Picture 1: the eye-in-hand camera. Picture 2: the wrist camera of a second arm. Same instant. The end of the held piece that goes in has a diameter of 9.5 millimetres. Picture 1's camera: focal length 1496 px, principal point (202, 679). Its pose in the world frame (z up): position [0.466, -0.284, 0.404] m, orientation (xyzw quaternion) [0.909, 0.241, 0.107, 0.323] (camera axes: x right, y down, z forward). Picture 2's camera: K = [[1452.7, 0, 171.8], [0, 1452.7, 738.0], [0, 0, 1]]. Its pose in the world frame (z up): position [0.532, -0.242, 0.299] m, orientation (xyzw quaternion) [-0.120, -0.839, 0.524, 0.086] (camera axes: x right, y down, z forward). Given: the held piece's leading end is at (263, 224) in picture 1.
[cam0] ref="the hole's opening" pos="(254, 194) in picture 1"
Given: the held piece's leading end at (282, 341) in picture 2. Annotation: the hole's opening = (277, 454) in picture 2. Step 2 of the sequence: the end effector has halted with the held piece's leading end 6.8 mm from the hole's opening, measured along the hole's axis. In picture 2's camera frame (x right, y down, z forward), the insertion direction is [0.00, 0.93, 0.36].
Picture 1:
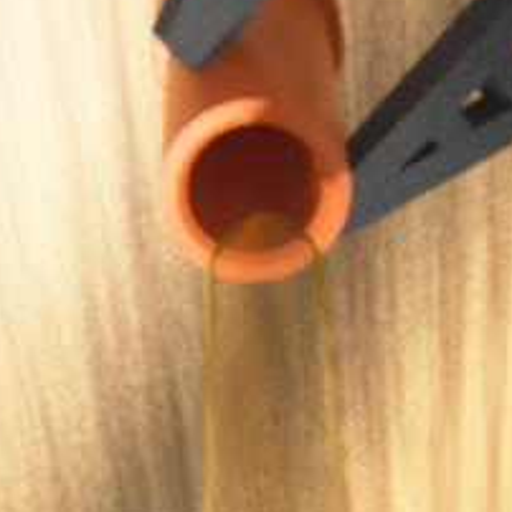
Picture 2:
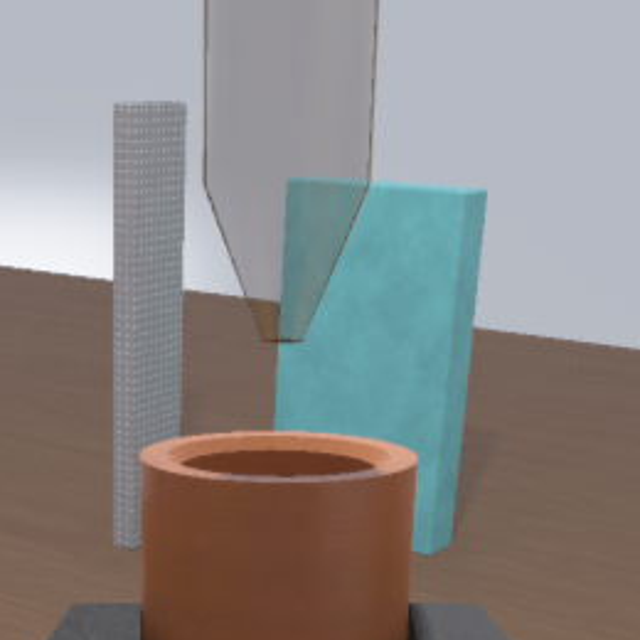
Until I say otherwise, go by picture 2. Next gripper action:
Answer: It's lined up and straight, so push it straight in.

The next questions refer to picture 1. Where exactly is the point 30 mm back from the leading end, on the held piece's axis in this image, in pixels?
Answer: (273, 427)

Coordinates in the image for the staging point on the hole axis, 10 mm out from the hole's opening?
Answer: (256, 249)

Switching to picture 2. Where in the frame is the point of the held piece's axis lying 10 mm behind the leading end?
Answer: (287, 156)

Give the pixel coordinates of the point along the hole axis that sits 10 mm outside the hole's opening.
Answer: (282, 282)

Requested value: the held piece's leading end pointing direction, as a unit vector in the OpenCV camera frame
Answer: [0.00, 0.93, 0.36]

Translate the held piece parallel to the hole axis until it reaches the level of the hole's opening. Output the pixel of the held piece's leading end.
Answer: (278, 457)

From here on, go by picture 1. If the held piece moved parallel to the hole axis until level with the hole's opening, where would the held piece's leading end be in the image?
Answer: (261, 188)

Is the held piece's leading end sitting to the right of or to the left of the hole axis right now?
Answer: Right
